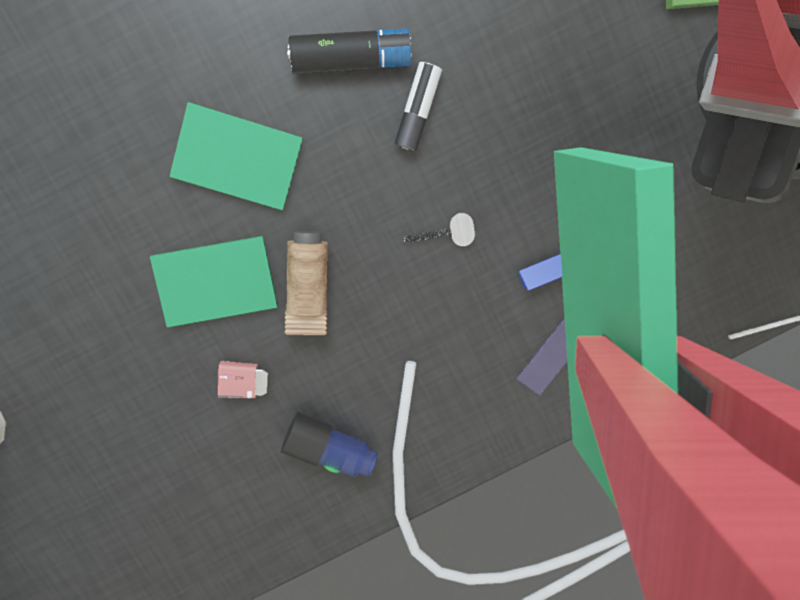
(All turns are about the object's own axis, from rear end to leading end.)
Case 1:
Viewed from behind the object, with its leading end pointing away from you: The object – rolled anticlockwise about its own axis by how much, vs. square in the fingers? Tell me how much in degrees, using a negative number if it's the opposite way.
7
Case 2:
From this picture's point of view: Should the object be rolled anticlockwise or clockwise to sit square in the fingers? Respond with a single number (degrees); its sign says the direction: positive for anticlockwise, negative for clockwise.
-7
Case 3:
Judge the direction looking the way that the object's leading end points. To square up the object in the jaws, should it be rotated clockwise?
Yes
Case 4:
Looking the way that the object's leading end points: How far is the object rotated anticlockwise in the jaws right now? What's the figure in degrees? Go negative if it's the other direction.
7
